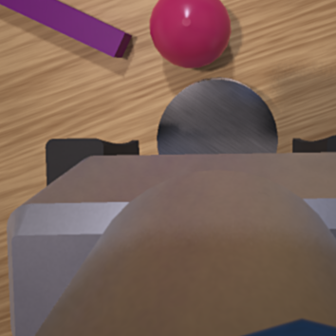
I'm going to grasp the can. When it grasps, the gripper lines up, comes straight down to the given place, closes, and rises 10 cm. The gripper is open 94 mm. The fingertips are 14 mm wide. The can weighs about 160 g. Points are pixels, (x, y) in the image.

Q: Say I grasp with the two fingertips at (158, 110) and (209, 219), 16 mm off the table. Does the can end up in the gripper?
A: No
